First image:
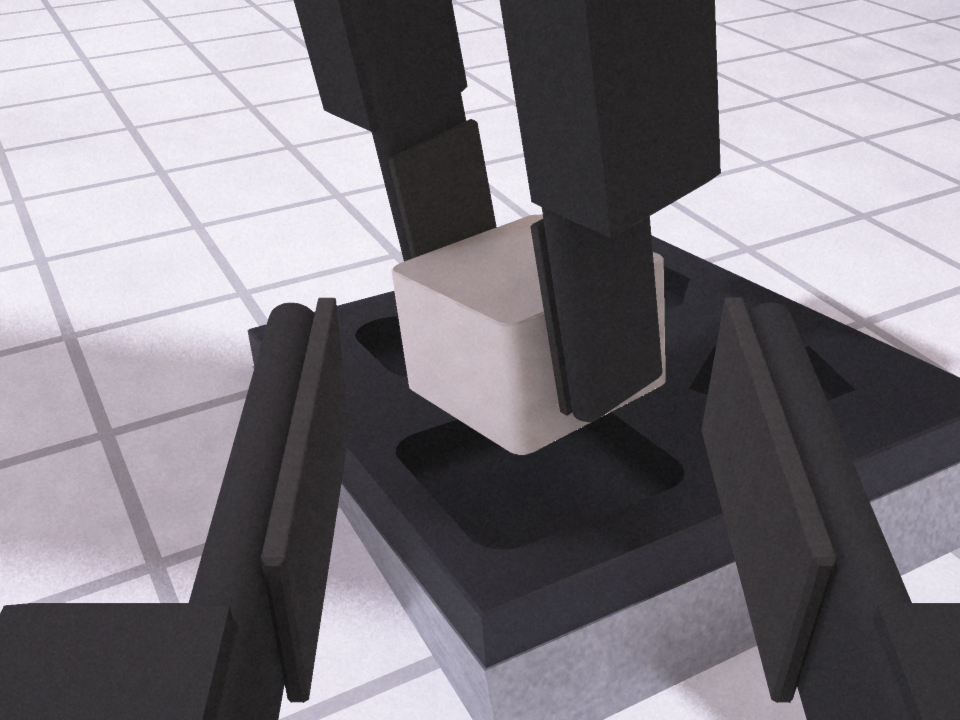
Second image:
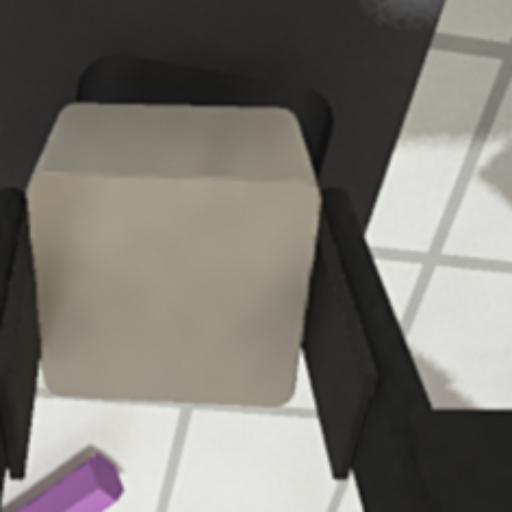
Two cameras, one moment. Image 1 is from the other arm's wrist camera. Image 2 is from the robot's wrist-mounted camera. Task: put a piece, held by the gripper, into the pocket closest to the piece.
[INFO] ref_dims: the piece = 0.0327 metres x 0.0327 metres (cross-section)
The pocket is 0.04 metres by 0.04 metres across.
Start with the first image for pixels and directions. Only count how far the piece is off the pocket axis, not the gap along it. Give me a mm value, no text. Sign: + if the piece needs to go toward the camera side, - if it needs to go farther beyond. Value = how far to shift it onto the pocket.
3.1
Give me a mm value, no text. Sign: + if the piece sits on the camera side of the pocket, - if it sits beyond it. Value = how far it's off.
-3.1
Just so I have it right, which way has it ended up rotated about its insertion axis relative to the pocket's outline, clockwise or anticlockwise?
Anticlockwise
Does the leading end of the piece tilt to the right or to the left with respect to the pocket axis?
Right
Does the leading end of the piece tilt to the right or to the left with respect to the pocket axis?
Right
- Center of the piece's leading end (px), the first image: (534, 383)
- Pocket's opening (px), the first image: (535, 459)
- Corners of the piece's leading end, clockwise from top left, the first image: (403, 386), (546, 323), (672, 381), (520, 460)
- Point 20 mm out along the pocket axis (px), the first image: (529, 357)
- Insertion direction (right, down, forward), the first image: [0.07, 0.89, 0.46]
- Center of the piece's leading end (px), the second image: (174, 212)
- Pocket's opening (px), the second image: (188, 190)
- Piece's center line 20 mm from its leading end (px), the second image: (170, 288)
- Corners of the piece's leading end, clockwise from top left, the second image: (57, 102), (299, 107), (277, 308), (68, 300)
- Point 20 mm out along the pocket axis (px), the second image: (187, 249)
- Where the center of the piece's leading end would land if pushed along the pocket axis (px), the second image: (176, 176)
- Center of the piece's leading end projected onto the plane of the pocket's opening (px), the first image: (538, 449)
